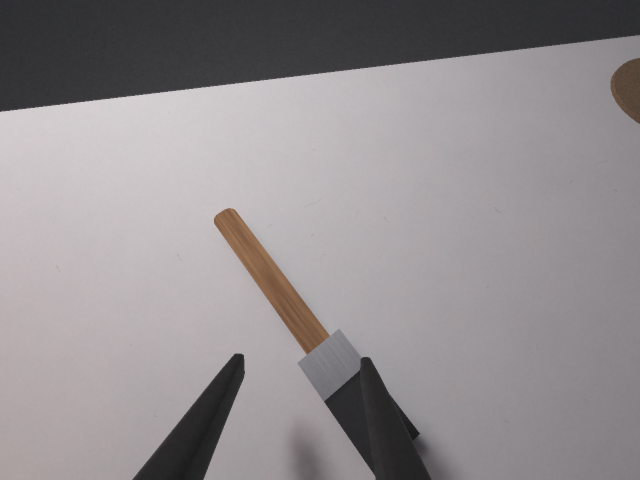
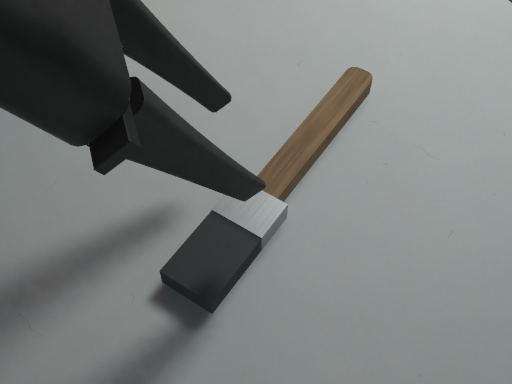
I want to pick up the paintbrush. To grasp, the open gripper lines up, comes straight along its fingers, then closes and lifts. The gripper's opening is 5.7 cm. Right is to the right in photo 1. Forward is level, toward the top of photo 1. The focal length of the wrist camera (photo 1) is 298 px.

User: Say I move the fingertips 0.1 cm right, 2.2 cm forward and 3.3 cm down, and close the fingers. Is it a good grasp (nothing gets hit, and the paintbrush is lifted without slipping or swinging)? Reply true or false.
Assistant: false

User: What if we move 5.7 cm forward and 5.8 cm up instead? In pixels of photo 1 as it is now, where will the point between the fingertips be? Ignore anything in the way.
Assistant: [296, 207]

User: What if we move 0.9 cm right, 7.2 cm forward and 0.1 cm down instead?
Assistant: [319, 233]

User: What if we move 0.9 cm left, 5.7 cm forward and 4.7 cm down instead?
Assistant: [295, 277]
